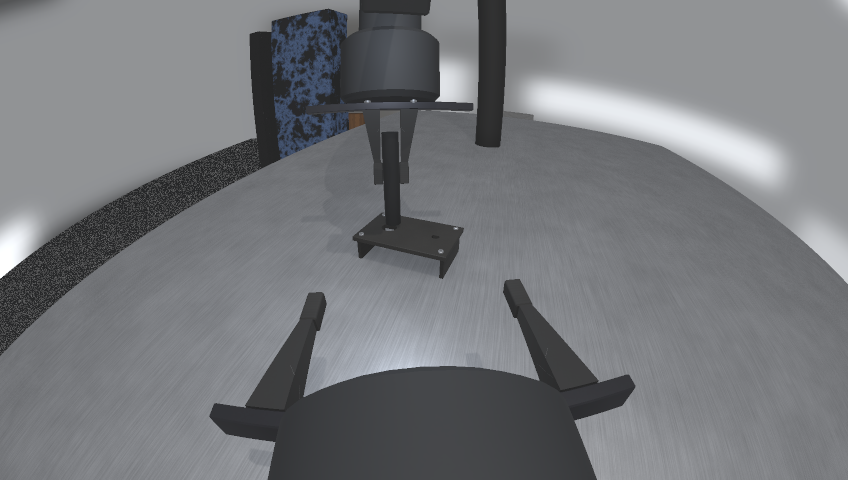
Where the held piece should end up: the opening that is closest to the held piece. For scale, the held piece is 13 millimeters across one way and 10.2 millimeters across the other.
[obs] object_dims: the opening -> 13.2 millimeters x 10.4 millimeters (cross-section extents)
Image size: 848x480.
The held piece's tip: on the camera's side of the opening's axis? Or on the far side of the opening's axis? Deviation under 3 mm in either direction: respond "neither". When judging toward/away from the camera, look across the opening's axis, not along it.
neither
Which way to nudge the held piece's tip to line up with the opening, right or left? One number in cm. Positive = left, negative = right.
0.33
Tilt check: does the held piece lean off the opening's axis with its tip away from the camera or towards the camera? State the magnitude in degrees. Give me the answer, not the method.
0 degrees
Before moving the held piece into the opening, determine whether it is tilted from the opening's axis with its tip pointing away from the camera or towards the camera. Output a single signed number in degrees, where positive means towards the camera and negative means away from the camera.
0
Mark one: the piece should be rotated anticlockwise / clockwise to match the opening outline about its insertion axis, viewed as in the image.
clockwise
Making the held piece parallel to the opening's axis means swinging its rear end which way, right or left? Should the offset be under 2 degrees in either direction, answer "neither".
neither
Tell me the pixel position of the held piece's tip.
[393, 222]
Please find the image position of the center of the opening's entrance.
[389, 227]
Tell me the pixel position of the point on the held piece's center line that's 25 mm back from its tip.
[392, 194]
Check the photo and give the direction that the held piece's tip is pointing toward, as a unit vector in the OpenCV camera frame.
[0.00, 0.87, 0.49]
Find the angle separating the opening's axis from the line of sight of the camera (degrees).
63
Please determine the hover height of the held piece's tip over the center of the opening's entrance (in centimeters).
0.38
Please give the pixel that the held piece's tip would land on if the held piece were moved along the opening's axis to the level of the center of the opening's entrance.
[393, 226]
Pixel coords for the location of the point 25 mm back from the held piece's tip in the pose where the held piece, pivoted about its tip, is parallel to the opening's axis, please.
[392, 194]
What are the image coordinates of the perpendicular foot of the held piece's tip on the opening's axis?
[389, 223]
